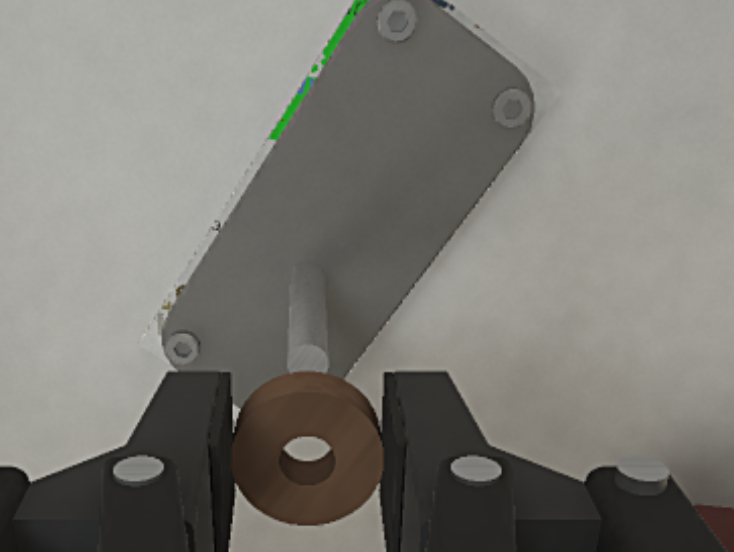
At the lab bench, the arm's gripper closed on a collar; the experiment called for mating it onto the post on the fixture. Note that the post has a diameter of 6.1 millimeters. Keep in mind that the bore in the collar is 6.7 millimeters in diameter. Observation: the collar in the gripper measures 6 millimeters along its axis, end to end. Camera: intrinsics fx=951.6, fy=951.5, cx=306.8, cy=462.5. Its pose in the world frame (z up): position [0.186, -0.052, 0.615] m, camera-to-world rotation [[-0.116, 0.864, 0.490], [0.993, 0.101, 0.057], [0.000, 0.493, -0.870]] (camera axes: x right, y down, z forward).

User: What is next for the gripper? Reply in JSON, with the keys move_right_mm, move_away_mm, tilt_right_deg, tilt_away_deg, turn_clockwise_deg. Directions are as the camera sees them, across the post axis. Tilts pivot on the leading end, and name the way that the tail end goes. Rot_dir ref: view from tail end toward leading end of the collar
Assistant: {"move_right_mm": 0.1, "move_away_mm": 0.2, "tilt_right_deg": 0, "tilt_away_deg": 0, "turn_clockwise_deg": 0}

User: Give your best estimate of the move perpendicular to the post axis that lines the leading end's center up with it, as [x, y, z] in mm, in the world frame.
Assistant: [0.2, 0.1, 0.0]

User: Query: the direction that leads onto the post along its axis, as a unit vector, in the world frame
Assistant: [0.00, 0.00, -1.00]
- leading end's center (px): (307,437)
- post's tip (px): (307,363)
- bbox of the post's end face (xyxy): [287, 344, 328, 382]
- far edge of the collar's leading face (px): (307,499)
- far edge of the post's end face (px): (307,382)
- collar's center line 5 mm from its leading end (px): (307,456)
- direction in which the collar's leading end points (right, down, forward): [0.00, -0.49, 0.87]
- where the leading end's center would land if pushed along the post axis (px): (307,362)
